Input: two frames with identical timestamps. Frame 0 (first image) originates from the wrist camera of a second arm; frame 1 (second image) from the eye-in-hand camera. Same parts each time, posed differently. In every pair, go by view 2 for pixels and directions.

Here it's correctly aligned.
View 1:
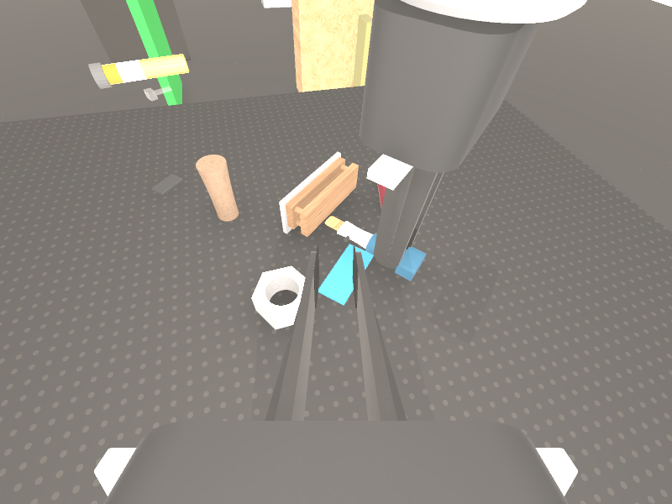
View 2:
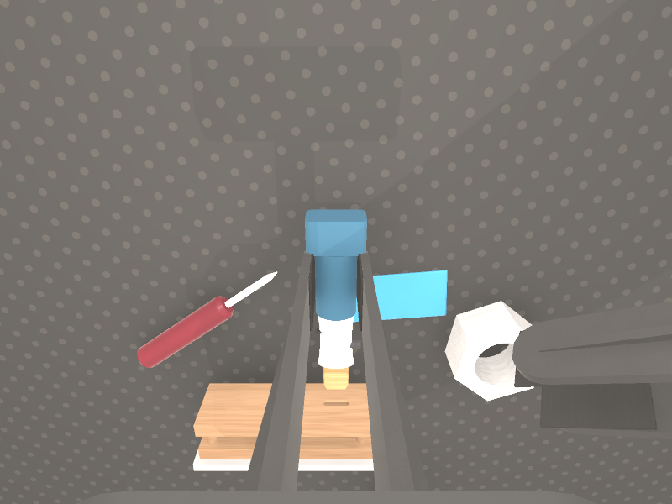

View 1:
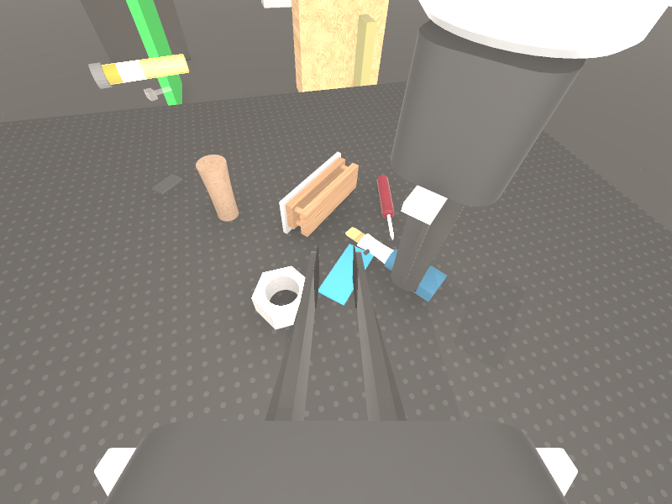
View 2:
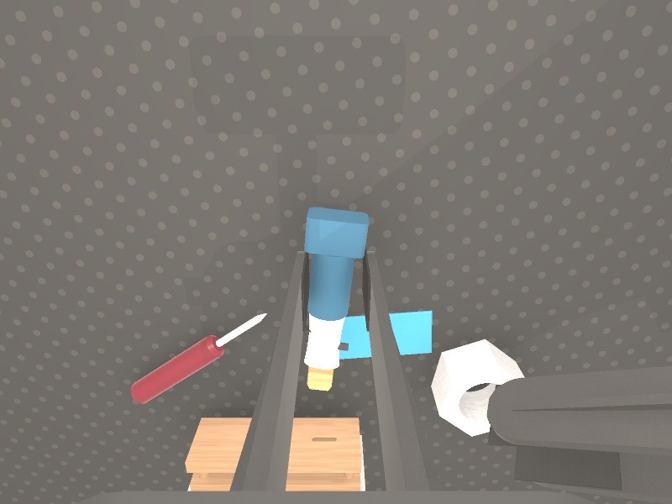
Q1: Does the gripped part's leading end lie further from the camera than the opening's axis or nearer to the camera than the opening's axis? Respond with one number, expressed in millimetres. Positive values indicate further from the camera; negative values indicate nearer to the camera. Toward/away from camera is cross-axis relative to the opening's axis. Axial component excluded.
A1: 2.5
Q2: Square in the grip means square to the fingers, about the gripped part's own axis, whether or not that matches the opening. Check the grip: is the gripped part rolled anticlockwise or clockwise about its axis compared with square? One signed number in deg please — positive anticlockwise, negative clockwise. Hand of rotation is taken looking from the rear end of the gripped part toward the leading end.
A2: -2
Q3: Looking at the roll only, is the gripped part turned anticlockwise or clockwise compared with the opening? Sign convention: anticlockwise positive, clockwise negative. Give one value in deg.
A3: -2
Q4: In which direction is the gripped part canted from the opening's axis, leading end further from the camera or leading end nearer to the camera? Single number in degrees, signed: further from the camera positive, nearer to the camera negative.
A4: 0
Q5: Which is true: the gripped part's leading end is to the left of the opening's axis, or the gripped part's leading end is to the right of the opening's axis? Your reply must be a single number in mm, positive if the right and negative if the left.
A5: -2.1
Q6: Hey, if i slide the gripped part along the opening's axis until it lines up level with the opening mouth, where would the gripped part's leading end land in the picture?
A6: (319, 434)

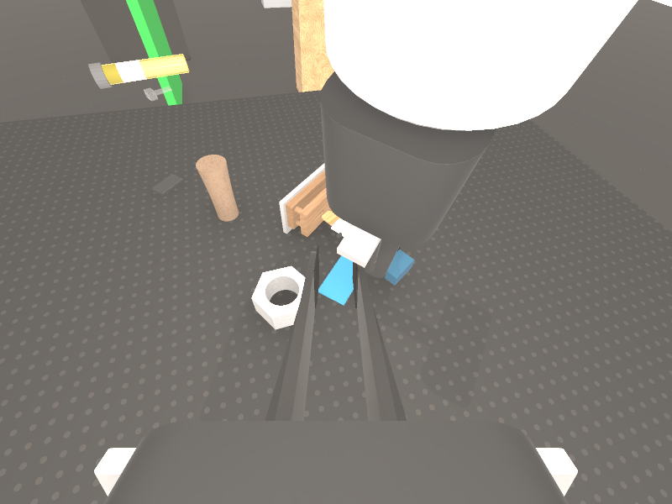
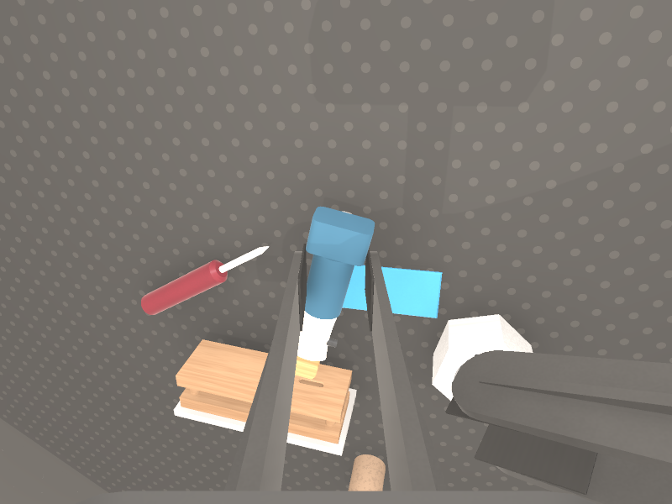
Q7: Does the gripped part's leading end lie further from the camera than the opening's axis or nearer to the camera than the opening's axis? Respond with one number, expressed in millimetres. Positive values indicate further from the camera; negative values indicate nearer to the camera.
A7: 0.9
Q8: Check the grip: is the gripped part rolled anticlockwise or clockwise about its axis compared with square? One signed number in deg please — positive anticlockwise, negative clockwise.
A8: -8
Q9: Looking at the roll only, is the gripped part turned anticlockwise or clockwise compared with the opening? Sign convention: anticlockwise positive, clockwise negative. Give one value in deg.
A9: 4
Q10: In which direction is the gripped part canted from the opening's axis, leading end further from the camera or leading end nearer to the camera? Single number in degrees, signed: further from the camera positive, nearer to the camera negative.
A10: 2
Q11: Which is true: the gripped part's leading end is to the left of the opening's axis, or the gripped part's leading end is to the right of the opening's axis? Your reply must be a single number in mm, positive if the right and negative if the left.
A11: -3.9
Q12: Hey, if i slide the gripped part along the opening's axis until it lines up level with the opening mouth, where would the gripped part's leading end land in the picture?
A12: (303, 381)
